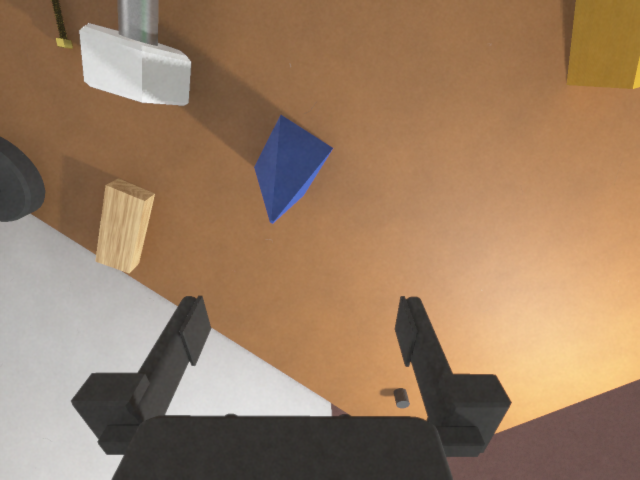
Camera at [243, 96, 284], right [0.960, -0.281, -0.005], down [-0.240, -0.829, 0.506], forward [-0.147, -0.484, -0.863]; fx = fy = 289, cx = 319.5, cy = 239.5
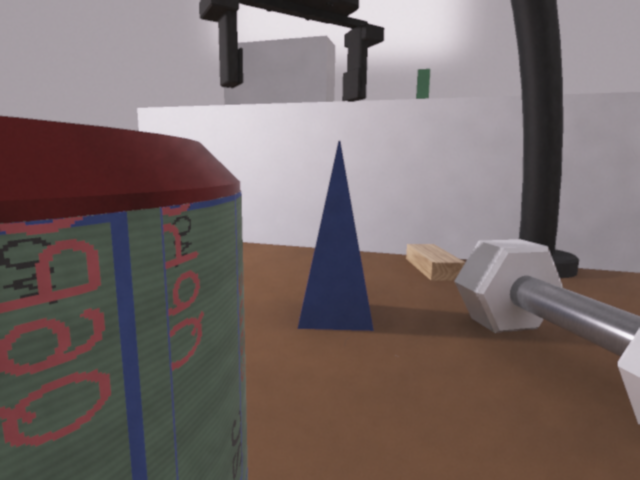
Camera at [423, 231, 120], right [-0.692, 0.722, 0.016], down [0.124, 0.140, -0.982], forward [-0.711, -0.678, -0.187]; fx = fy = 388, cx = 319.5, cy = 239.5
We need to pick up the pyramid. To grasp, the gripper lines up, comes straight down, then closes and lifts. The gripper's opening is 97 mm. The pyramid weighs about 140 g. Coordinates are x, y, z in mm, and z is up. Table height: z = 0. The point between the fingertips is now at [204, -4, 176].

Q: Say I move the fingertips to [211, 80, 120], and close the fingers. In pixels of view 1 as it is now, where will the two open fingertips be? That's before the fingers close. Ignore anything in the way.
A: [180, 123] and [362, 123]

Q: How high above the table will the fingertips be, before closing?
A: 120 mm

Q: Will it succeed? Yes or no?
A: No
